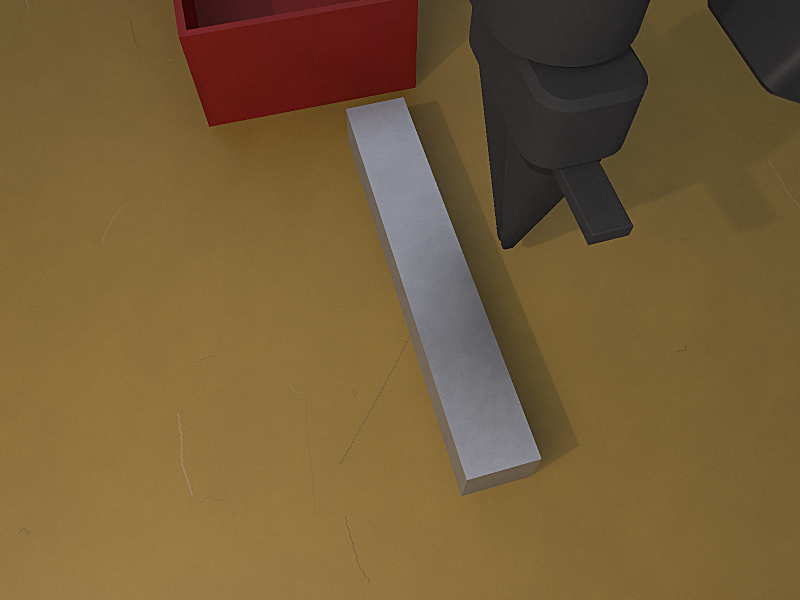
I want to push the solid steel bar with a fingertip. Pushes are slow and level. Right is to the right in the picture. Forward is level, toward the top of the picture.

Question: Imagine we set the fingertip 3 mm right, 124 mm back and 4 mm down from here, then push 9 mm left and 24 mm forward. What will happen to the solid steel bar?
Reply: It slides along with almost no turn.
